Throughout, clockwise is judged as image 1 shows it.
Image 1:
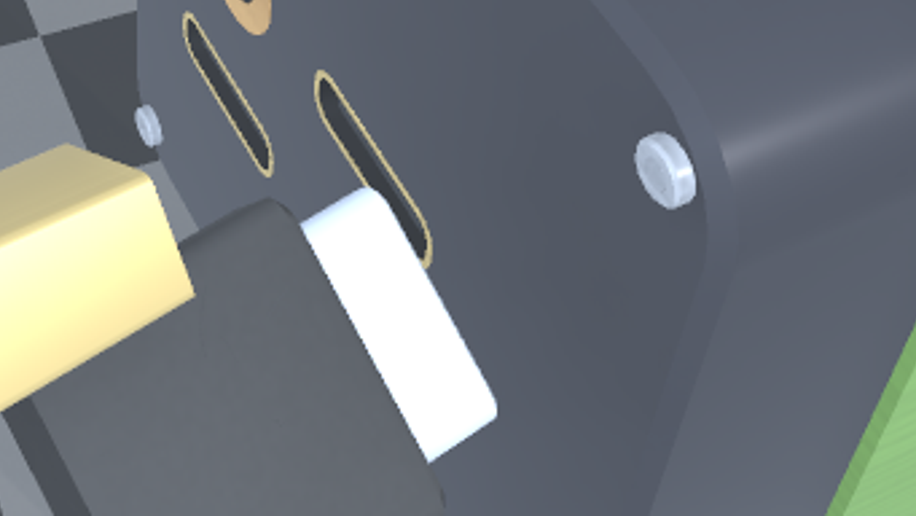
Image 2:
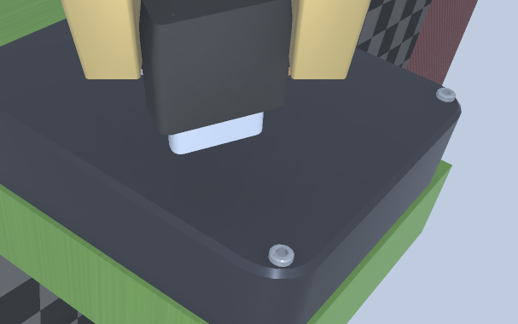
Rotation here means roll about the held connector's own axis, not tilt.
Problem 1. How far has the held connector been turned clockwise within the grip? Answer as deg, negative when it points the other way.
-20
